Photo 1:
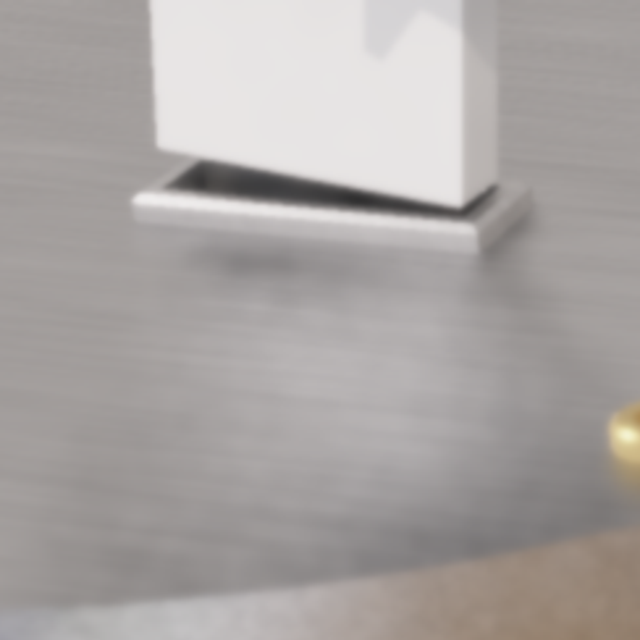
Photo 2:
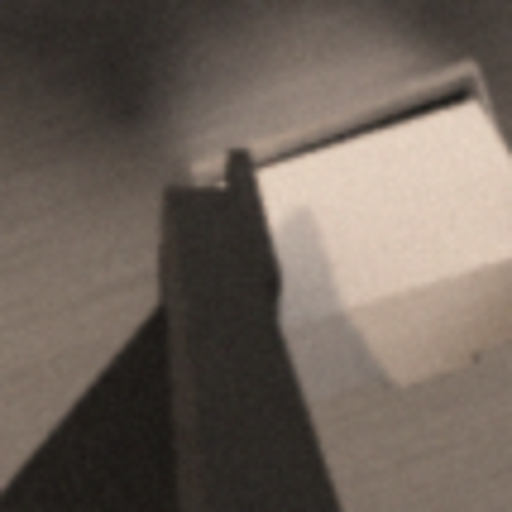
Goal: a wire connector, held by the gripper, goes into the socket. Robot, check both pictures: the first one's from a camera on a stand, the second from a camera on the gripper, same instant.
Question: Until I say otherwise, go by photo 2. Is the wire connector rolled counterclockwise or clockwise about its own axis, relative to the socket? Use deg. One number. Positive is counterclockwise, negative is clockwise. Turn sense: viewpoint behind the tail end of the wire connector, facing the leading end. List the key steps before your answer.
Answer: Across its leading end, its midline runs from [225, 209] to [483, 126]
Matched to the socket, that would run from [225, 209] to [483, 126]
So it's rolled about 0°
=> 0

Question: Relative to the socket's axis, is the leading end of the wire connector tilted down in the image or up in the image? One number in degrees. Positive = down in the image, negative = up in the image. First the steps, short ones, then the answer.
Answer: Leading end at [353, 168]
20 mm back along its center line: [408, 307]
If it were straight, that would be at [435, 279]
The difference has a component of 27.5 px down in the image
At about 16.07 px/mm, that's 27.5 / 16.07 = 1.7 mm
Its tail end leans asin(1.7 / 20) = 5° that way, so its leading end points up in the image
=> -5

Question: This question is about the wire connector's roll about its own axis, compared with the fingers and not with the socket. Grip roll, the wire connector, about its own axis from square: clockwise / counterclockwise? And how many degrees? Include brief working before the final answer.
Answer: Across its leading end, its midline runs from [225, 209] to [483, 126]
Square in the fingers, that would run from [219, 165] to [488, 171]
So it's rolled about 21° counterclockwise
=> counterclockwise, 21°

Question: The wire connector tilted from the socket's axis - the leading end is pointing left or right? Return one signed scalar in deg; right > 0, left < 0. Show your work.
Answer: Leading end at [353, 168]
20 mm back along its center line: [408, 307]
If it were straight, that would be at [435, 279]
The difference has a component of 24.9 px left
At about 16.64 px/mm, that's 24.9 / 16.64 = 1.5 mm
Its tail end leans asin(1.5 / 20) = 4° that way, so its leading end points right
=> 4
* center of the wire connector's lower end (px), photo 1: [326, 168]
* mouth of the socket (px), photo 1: [330, 187]
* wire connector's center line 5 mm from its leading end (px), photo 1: [324, 82]
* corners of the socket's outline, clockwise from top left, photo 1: [160, 189], [201, 159], [501, 185], [465, 217]
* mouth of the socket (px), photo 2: [349, 163]
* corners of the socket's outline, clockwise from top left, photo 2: [212, 180], [466, 87], [486, 147], [233, 240]
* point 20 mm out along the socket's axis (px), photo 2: [429, 272]
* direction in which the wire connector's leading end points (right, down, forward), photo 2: [0.00, -0.24, 0.97]
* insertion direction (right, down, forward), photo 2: [-0.08, -0.16, 0.98]
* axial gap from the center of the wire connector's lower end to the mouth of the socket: 1.1 mm
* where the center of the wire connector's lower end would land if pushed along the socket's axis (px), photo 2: [350, 163]
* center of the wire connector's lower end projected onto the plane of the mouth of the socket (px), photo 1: [329, 187]
